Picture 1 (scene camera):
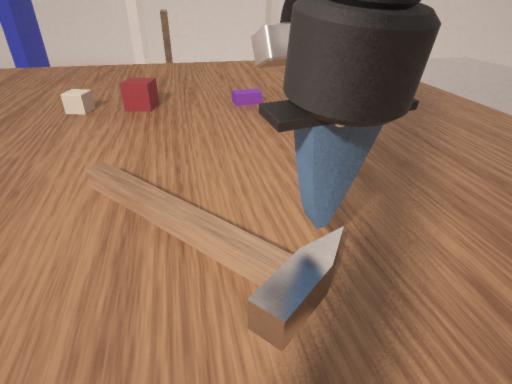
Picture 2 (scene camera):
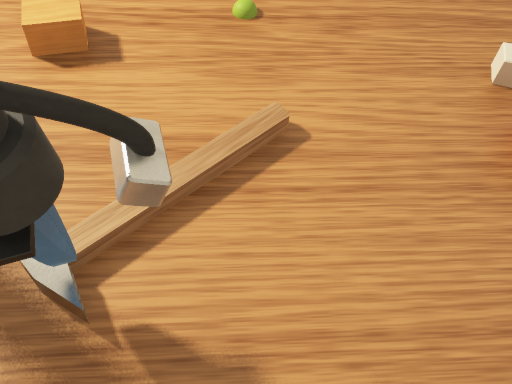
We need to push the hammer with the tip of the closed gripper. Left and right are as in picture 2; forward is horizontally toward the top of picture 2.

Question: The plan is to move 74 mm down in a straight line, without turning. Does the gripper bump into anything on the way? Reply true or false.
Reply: true
